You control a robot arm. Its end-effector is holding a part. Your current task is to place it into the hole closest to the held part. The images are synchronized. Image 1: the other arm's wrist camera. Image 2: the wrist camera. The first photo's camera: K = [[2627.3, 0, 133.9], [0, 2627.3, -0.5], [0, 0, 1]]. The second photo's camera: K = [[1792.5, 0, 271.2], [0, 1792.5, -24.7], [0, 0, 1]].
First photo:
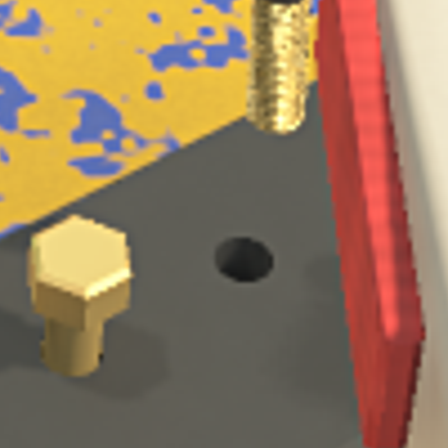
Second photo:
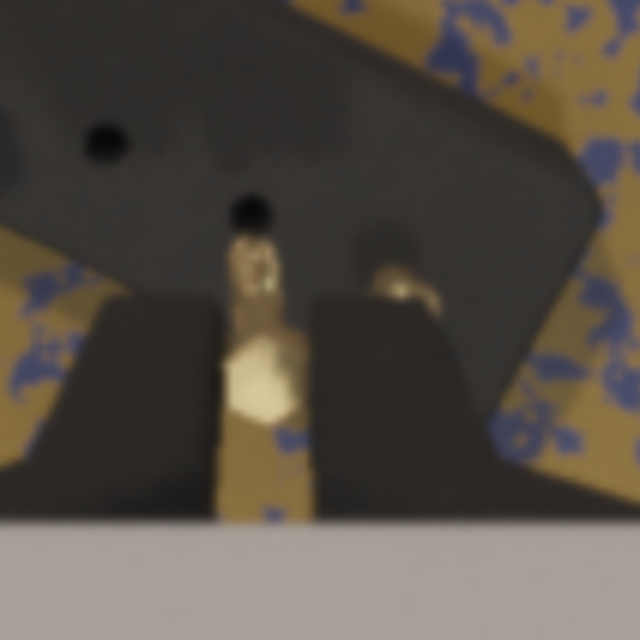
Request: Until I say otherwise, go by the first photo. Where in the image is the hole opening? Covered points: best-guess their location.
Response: (243, 259)
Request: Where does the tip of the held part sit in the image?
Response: (275, 113)
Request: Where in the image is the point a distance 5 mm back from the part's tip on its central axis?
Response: (278, 60)
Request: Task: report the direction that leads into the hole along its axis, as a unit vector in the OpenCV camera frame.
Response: [-0.08, 0.73, 0.68]
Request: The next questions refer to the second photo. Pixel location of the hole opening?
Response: (251, 216)
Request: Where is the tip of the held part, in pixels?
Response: (252, 258)
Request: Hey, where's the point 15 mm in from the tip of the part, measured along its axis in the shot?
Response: (260, 328)
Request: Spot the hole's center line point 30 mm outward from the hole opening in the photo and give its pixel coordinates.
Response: (246, 322)
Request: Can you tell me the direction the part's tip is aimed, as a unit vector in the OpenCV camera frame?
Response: [-0.05, -0.20, 0.98]
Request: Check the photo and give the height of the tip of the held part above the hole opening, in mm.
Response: 15 mm
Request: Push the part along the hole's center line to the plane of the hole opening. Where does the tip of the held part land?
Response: (253, 210)
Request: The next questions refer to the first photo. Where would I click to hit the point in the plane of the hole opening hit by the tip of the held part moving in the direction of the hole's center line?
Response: (249, 265)
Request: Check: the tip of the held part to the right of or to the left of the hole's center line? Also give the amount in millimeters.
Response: right, 1 mm
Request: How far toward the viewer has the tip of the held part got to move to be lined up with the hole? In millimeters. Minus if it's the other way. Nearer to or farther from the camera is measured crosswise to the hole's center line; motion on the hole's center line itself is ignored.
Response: 0
